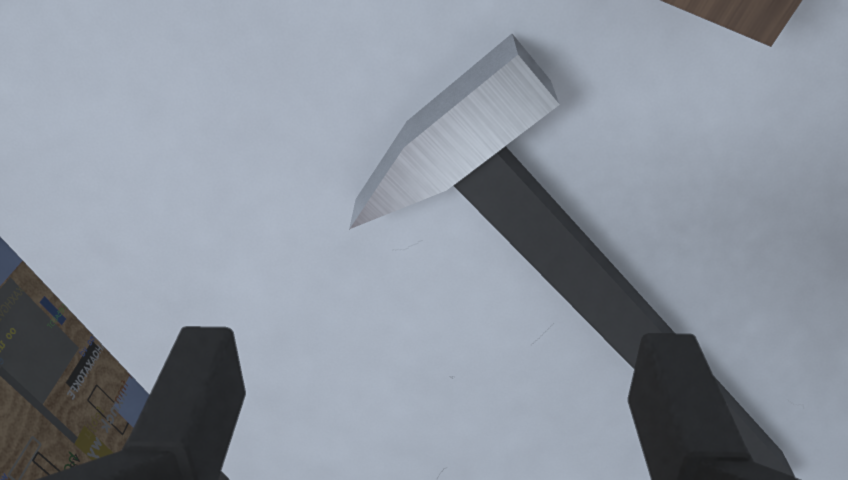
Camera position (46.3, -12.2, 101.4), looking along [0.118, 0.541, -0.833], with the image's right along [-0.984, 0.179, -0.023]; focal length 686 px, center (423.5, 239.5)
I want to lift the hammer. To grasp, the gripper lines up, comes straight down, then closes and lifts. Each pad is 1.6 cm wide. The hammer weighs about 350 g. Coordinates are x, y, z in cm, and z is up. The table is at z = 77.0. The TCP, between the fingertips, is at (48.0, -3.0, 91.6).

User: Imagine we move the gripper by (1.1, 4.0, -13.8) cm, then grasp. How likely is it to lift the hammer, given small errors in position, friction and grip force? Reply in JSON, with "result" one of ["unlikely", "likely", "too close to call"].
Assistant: {"result": "unlikely"}
